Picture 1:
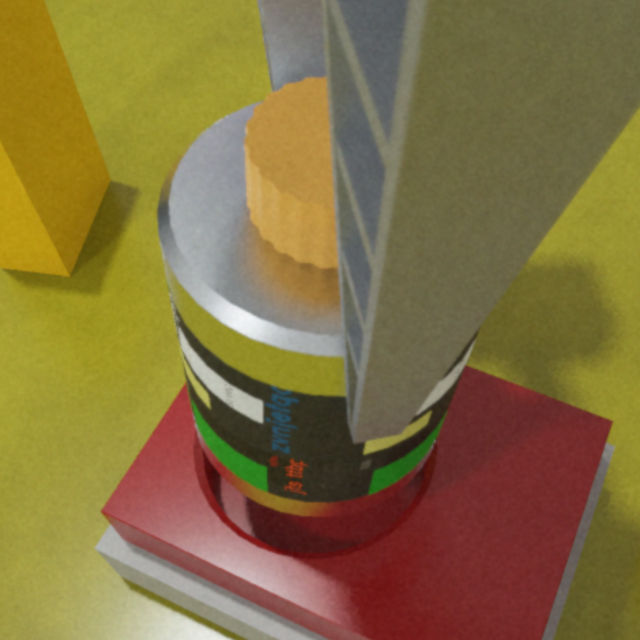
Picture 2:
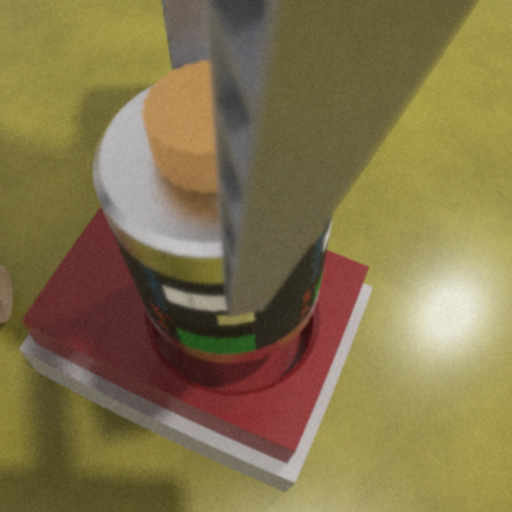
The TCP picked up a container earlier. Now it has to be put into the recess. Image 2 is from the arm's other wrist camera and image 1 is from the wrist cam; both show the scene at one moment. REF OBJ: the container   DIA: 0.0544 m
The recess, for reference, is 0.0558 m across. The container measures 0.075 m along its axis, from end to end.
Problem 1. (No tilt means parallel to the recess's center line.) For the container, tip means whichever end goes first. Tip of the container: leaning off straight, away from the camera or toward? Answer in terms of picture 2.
Away

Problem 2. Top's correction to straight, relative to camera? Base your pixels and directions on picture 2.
2° away from the camera.

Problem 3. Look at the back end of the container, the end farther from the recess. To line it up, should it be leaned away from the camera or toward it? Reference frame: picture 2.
Away

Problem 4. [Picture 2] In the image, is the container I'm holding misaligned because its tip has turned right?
Yes

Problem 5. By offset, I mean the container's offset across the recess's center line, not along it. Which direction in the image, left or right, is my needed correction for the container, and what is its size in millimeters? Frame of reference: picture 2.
Right, 1.3 mm
